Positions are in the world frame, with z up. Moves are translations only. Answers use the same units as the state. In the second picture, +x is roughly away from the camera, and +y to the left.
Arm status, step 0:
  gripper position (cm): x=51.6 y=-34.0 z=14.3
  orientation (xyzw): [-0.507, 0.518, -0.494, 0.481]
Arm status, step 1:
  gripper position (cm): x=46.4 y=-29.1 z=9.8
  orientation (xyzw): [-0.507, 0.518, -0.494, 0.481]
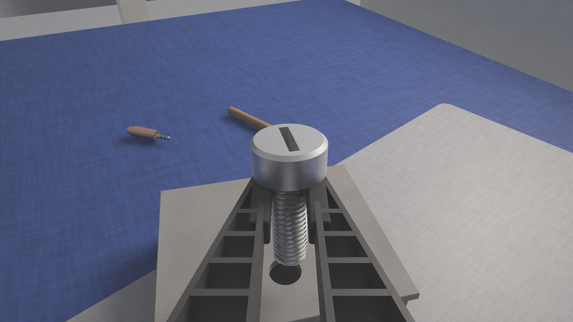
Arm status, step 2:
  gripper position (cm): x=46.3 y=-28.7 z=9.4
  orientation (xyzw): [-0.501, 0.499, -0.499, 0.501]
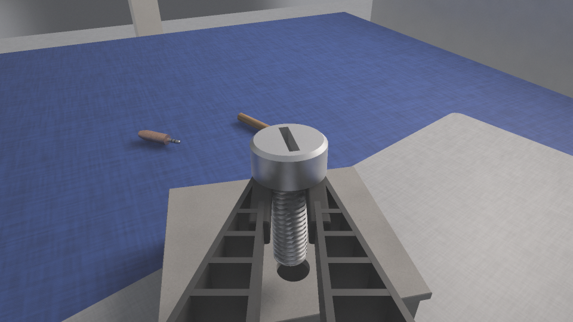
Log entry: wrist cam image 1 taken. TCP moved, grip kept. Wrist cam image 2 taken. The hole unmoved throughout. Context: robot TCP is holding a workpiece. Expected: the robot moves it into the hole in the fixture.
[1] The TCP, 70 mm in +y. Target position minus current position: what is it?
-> x=0.0 y=7.0 z=0.0
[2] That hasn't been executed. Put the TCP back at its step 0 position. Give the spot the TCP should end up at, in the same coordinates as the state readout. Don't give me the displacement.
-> x=51.6 y=-34.0 z=14.3
